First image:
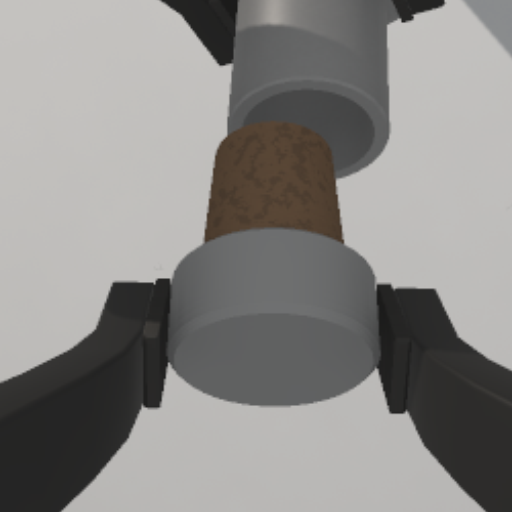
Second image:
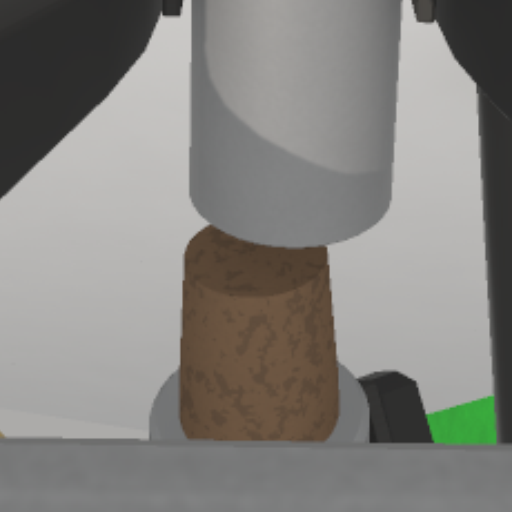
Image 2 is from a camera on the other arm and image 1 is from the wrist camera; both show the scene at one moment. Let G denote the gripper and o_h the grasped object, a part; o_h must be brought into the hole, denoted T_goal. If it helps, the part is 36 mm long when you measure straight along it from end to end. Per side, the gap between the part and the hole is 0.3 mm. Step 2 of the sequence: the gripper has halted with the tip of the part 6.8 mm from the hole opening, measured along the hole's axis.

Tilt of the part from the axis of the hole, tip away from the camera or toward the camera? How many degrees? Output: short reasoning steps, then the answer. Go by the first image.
Tip at (273, 160)
30 mm back along its center line: (273, 327)
If it were straight, that would be at (264, 329)
The difference has a component of 2.0 px toward the camera
At about 3.43 px/mm, that's 2.0 / 3.43 = 0.6 mm
Its tail end leans asin(0.6 / 30) = 1° that way, so its tip points away from the camera
=> away, 1°
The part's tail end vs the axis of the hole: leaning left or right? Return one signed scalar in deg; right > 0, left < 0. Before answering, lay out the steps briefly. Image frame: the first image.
Tip at (273, 160)
30 mm back along its center line: (273, 327)
If it were straight, that would be at (264, 329)
The difference has a component of 8.9 px right
At about 7.16 px/mm, that's 8.9 / 7.16 = 1.2 mm
Its tail end leans asin(1.2 / 30) = 2° that way, so its tip points left
=> 2
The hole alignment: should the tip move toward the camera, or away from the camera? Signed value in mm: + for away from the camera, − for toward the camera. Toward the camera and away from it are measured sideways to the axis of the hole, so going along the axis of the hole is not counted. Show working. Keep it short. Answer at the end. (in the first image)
The first image: tip at (273, 160), hole at (307, 134)
The second image: tip at (255, 252), hole at (290, 191)
Let g be the gap along the axis, d the offset away from the first image's camera, and s the offset to the right in the first image
s ≈ -5.3 mm
In the first image it looks 4.1 mm out along the axis: 0.77 g + 0.64 d + 0.01 s = 4.1
In the second image it looks 7.6 mm out along the axis: 0.86 g - 0.45 d - 0.21 s = 7.6
Solving: g = 6.7 mm, d = -1.6 mm
=> 1.6
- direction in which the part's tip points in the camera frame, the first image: [0.02, -0.83, 0.56]
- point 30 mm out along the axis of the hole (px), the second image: (283, 392)
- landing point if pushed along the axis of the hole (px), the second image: (257, 204)
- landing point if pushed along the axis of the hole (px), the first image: (275, 127)
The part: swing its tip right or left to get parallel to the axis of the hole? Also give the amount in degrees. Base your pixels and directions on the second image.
right, 3°
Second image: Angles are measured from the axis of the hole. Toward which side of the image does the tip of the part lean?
Left
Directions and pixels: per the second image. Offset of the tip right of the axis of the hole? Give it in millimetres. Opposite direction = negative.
-4.2
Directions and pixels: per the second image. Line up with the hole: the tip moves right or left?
right
